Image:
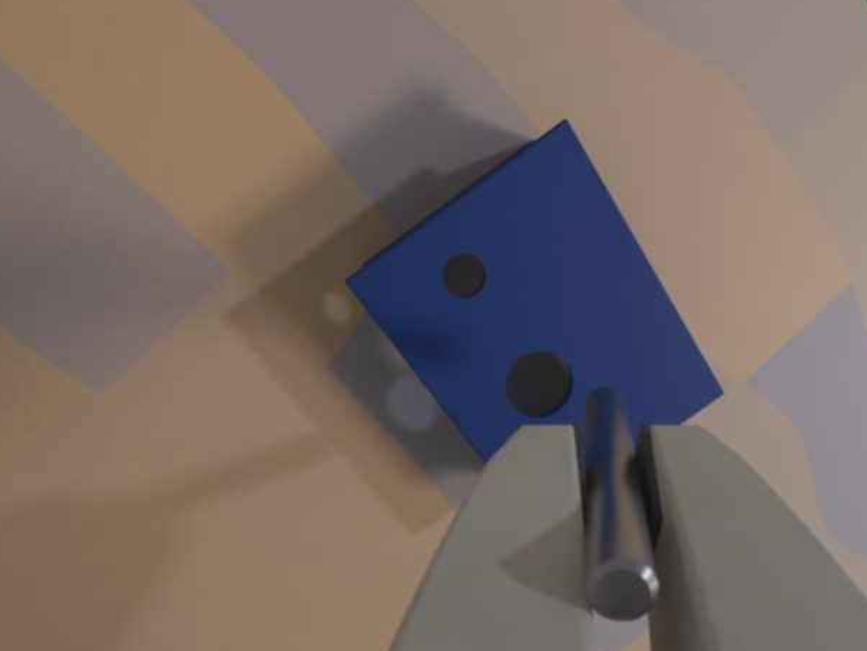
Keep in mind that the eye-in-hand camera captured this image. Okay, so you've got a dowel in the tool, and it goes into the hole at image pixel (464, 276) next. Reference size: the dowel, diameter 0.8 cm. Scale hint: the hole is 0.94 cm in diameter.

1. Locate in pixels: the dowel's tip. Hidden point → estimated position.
(605, 404)

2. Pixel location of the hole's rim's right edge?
(485, 275)

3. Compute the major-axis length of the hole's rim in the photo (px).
44

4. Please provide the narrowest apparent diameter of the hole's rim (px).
43

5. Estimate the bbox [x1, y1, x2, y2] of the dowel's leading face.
[589, 389, 620, 418]

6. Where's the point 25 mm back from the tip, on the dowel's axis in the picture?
(608, 445)

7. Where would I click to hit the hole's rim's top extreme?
(463, 253)

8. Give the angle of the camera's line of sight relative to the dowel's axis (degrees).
16

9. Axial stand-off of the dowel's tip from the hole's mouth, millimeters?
Hard to tell when looking along the axis: probably 20 to 38 mm. A side view would help.

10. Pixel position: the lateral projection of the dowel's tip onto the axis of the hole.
(482, 295)

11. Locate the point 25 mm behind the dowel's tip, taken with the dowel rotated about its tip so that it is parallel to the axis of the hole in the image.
(649, 448)

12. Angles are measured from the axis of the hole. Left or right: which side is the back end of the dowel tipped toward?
Left

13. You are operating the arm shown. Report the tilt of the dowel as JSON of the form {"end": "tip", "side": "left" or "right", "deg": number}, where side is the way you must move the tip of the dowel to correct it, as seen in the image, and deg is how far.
{"end": "tip", "side": "left", "deg": 16}

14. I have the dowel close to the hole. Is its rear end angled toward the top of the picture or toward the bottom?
Top

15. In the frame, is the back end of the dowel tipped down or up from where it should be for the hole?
up

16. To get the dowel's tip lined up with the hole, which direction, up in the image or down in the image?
up

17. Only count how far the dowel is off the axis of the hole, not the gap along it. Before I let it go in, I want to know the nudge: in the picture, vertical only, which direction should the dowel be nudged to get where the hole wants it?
Up

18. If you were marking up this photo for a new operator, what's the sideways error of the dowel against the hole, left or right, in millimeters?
Right, 25 mm

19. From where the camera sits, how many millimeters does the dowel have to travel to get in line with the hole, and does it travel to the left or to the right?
25 mm, to the left
